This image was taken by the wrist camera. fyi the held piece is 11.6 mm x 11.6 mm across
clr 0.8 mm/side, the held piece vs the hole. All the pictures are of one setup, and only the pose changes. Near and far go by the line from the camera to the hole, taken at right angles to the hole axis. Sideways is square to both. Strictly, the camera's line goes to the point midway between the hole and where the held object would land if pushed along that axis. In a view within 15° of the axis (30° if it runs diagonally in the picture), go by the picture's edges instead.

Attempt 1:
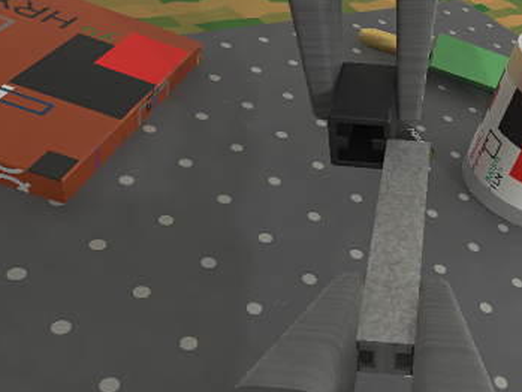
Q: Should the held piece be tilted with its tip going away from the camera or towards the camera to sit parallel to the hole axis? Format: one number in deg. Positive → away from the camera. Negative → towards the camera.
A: 0.0

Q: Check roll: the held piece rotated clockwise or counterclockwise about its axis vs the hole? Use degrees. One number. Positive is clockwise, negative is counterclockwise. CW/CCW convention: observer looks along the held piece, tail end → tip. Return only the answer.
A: 0.0

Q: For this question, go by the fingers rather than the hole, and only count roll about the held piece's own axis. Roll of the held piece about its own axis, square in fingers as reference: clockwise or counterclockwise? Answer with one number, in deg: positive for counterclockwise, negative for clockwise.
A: 0.0

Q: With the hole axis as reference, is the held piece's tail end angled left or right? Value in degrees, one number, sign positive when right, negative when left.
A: 0.0
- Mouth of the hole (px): (359, 144)
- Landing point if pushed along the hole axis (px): (409, 147)

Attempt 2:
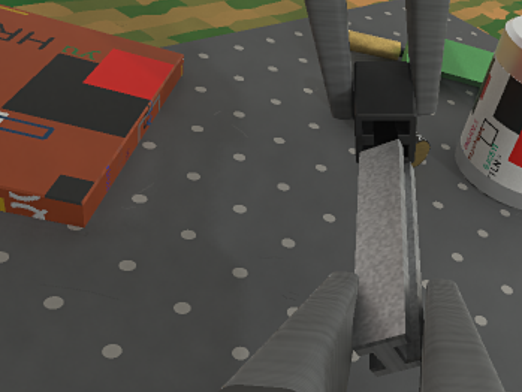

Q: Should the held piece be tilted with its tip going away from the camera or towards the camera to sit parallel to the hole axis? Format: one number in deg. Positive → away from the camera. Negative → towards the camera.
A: -2.0

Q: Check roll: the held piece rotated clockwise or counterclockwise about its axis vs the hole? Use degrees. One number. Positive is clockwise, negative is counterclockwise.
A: -23.6

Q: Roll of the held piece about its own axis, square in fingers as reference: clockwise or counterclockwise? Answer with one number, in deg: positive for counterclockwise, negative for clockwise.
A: 23.9

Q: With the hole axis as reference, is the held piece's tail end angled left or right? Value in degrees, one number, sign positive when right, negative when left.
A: -1.9
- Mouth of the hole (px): (385, 140)
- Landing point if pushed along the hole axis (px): (386, 142)

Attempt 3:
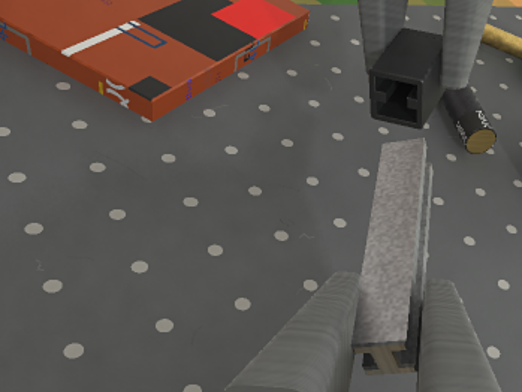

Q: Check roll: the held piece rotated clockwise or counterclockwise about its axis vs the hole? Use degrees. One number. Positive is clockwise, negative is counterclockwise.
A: -13.4

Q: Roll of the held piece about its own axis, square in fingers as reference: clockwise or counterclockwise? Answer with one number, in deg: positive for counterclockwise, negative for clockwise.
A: 15.2

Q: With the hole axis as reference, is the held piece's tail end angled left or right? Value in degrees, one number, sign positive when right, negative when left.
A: 14.5
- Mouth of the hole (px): (395, 100)
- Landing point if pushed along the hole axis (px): (434, 112)

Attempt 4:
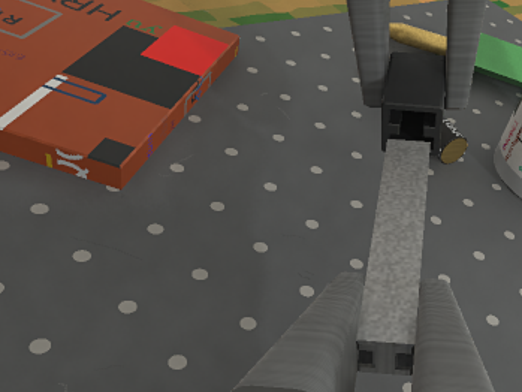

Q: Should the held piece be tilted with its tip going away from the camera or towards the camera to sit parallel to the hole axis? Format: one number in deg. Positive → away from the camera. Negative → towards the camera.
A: 0.0

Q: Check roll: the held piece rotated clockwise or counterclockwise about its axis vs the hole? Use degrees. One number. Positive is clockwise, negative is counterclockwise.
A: 0.0

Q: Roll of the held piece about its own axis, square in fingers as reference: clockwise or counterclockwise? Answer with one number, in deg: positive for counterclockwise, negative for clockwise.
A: 0.0

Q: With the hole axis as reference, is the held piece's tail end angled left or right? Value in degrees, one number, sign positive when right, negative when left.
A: 0.0
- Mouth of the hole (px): (411, 131)
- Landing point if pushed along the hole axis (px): (411, 131)

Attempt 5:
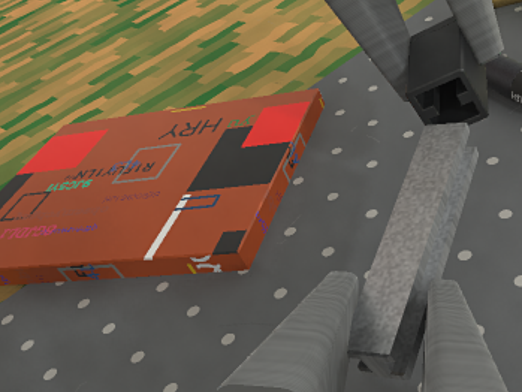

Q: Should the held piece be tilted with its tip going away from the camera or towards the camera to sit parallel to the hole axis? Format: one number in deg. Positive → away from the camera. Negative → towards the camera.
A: 7.0

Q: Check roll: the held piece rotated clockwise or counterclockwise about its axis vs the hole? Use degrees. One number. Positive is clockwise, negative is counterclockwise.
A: 8.7

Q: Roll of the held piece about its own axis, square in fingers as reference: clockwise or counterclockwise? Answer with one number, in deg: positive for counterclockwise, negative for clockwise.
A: 23.3

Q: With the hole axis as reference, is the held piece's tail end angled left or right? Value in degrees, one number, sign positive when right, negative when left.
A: -14.3
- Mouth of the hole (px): (447, 106)
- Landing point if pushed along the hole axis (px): (452, 113)

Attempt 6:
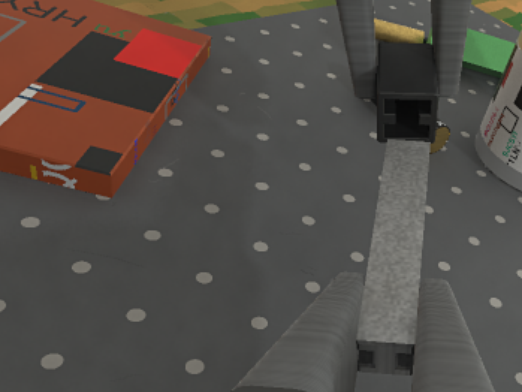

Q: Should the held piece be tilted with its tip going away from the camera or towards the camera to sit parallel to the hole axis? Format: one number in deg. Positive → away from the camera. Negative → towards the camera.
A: -0.3

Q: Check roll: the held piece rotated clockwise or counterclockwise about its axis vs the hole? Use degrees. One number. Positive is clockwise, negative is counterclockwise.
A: 0.0

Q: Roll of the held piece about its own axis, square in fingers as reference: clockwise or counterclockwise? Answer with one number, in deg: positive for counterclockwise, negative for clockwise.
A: 0.0

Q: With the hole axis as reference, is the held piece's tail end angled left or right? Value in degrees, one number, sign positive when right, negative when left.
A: -5.6
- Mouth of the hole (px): (407, 119)
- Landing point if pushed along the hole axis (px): (407, 124)

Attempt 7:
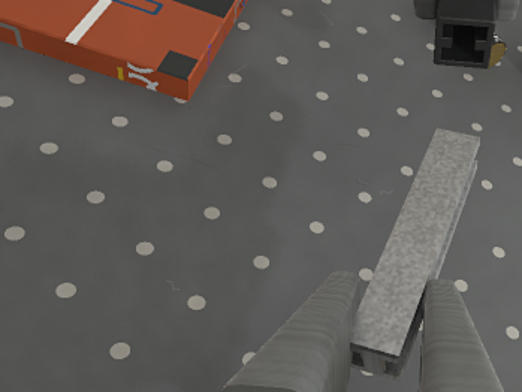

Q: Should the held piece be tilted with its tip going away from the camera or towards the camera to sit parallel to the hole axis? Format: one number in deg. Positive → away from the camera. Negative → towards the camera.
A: -3.9

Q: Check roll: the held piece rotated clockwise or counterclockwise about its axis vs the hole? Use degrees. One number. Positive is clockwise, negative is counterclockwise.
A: -3.4

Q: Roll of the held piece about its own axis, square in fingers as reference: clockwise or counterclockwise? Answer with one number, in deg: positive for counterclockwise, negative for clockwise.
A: 3.0

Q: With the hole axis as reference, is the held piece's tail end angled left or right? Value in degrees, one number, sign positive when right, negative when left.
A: -13.6
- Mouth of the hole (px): (463, 44)
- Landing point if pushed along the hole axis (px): (462, 44)

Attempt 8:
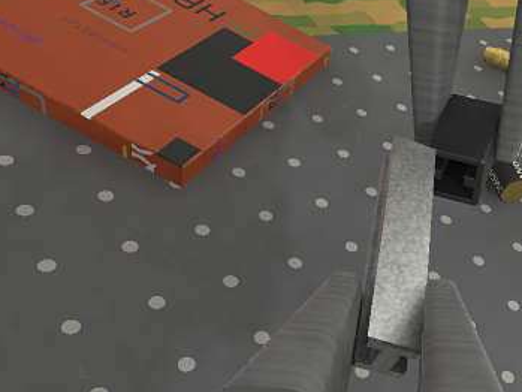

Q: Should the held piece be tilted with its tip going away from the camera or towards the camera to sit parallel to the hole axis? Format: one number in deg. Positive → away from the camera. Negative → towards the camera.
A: -5.0

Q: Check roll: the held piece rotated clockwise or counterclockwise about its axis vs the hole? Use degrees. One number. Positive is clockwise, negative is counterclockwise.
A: 19.8

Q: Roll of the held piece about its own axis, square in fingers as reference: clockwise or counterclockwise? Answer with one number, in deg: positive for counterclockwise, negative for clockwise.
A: -19.8

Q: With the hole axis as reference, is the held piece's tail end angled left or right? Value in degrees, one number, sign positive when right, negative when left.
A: 13.1
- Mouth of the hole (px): (451, 178)
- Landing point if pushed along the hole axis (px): (412, 147)
